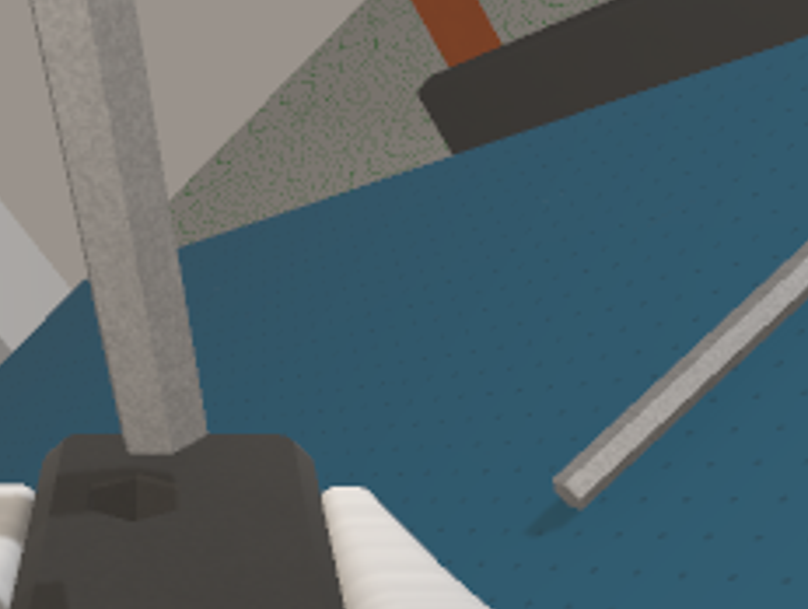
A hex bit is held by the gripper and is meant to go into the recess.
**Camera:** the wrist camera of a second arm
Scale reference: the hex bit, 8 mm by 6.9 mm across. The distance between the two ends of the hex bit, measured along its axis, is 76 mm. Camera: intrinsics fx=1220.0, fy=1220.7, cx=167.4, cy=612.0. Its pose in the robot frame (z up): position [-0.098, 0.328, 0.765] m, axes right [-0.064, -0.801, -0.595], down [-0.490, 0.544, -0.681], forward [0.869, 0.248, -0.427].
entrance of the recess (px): (134, 496)
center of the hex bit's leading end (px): (165, 438)
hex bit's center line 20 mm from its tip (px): (121, 208)
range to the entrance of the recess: 10.6 cm
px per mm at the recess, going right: 11.5
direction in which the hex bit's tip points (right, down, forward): [0.17, 0.81, 0.56]
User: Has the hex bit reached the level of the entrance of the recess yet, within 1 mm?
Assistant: no
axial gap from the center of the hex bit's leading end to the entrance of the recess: 4.3 mm
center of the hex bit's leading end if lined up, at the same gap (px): (133, 450)
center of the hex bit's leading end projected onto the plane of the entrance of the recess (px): (165, 483)
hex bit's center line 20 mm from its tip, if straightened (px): (165, 201)
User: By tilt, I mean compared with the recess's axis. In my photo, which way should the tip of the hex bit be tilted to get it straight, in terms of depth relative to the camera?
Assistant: Toward the camera
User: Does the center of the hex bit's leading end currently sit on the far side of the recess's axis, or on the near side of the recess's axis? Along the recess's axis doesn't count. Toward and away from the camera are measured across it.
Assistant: far side
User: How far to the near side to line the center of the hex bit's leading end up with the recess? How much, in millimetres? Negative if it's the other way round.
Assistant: 2.6
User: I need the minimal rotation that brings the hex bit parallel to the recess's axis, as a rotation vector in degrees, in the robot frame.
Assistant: [10, 2, 2]
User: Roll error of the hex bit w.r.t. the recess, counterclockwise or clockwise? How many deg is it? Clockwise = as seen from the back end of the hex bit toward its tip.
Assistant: 11 degrees counterclockwise
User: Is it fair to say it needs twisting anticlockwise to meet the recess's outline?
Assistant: No
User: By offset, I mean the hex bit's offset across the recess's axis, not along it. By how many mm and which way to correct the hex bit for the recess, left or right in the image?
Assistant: 2.7 mm left
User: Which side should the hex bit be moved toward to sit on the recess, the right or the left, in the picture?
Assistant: left
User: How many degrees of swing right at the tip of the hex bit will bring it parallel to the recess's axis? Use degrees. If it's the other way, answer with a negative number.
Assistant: -10
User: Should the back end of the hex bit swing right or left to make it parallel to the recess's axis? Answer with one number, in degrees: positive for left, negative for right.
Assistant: -10
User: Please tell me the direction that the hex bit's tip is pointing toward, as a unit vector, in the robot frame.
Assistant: [0.08, 0.44, -0.89]
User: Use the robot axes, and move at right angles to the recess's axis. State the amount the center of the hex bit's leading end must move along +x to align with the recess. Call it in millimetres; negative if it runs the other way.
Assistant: -2.4
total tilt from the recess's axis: 10 degrees
